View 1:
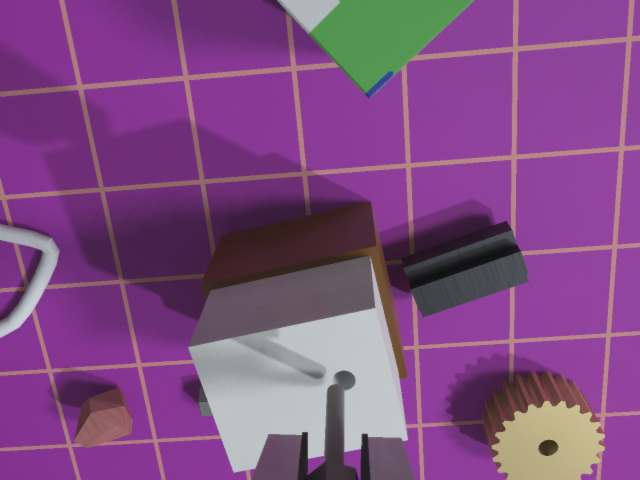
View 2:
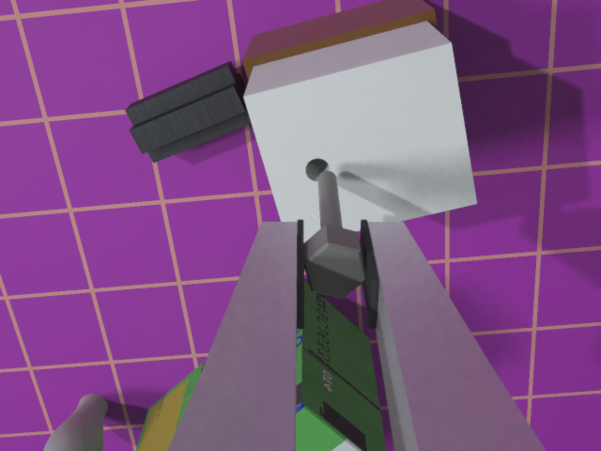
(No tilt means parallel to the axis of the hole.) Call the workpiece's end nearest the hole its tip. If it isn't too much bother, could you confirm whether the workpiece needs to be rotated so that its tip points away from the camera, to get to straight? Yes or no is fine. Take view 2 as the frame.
Yes
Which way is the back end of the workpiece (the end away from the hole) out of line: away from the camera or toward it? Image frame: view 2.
Away from the camera
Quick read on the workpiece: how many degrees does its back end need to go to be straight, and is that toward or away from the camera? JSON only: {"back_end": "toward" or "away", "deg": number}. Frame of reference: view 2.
{"back_end": "toward", "deg": 2}
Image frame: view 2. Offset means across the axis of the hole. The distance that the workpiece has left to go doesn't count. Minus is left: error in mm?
2.1 mm
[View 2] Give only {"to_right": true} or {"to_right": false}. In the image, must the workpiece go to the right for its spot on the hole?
{"to_right": false}
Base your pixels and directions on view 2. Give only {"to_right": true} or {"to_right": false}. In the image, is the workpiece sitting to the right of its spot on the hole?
{"to_right": true}
